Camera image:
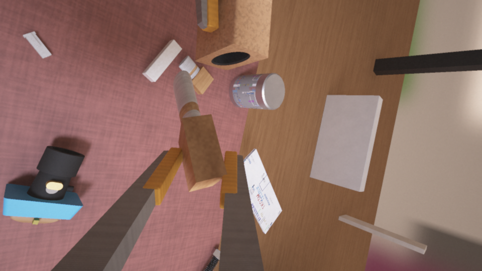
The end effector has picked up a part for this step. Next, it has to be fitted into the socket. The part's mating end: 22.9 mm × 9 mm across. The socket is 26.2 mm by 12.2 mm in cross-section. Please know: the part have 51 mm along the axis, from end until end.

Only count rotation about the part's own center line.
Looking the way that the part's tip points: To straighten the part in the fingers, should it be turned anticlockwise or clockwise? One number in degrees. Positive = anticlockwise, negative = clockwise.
14
